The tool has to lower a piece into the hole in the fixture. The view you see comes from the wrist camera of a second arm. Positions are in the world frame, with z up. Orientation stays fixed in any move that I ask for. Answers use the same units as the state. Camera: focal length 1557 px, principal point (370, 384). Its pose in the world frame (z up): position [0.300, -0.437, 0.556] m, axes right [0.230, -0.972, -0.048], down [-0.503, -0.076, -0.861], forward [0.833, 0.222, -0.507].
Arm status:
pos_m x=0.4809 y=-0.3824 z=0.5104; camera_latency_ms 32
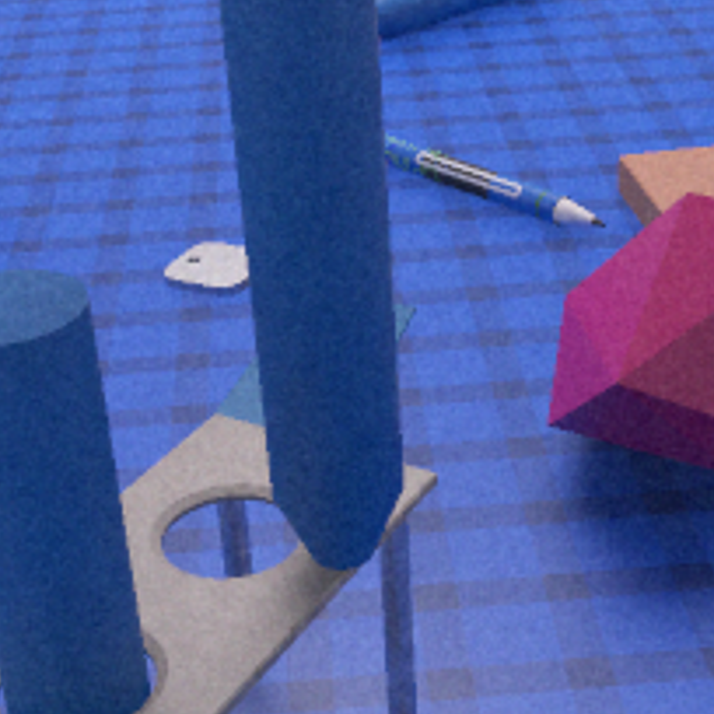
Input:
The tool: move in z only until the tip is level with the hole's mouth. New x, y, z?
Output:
x=0.4809 y=-0.3824 z=0.5101
